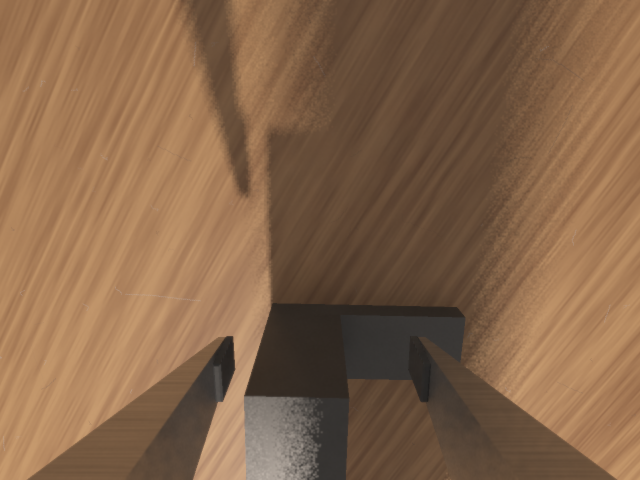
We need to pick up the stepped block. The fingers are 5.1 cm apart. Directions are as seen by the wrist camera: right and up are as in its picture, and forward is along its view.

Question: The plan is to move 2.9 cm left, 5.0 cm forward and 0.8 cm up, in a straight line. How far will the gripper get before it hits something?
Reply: About 3.7 cm

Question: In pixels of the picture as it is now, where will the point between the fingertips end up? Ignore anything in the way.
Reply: [251, 298]

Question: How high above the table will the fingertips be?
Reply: -0.8 cm

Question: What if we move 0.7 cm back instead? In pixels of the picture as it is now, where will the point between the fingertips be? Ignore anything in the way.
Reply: [321, 360]

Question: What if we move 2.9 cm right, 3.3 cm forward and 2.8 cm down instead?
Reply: [399, 401]
